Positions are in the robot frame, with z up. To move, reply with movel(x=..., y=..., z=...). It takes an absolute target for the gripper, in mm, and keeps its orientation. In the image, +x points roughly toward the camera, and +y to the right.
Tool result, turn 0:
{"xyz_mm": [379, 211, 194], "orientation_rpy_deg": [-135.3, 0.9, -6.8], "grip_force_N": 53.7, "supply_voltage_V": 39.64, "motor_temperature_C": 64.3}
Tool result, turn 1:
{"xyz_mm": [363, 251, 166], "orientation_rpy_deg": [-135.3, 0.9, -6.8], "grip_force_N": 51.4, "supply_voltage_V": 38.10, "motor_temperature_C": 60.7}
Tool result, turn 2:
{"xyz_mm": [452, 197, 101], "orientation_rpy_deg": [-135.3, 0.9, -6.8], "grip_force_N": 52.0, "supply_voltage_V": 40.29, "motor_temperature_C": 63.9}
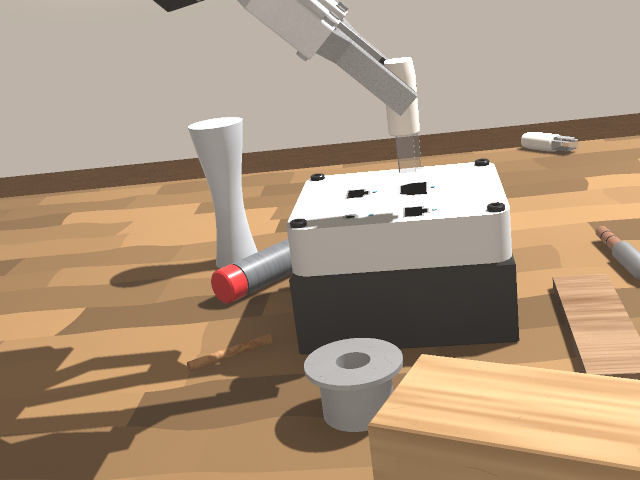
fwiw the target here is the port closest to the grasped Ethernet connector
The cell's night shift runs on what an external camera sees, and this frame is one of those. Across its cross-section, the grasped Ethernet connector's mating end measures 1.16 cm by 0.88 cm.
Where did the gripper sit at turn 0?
[379, 211, 194]
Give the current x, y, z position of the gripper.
[452, 197, 101]
